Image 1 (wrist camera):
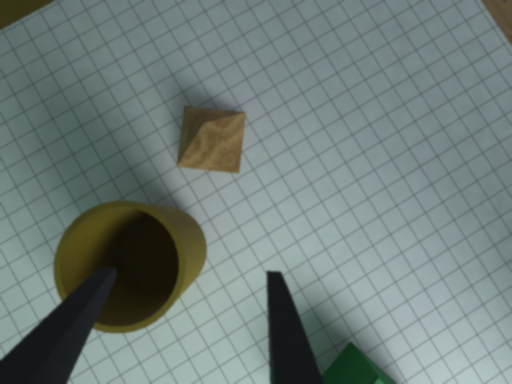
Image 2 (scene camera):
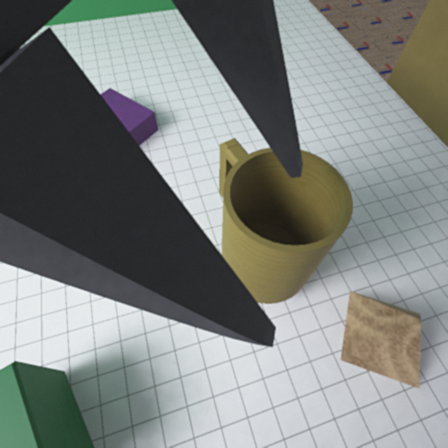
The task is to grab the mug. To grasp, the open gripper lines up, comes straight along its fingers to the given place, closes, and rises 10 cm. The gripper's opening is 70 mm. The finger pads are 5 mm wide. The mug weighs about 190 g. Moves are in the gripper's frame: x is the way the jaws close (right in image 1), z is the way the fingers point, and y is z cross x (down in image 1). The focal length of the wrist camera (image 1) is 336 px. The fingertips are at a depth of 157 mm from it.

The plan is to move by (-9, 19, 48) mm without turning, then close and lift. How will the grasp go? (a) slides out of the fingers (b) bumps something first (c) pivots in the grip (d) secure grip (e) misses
d

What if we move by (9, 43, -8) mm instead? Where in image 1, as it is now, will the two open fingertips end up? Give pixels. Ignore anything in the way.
(142, 349) and (282, 352)

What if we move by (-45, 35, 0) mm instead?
(37, 323) and (176, 326)

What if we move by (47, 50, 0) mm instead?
(218, 347) and (349, 349)

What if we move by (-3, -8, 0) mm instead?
(106, 256) and (260, 259)

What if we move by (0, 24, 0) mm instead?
(123, 309) and (264, 312)

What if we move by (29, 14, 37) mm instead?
(192, 249) and (312, 252)

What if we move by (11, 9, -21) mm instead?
(127, 319) and (293, 322)

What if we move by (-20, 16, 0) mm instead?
(79, 295) and (224, 298)
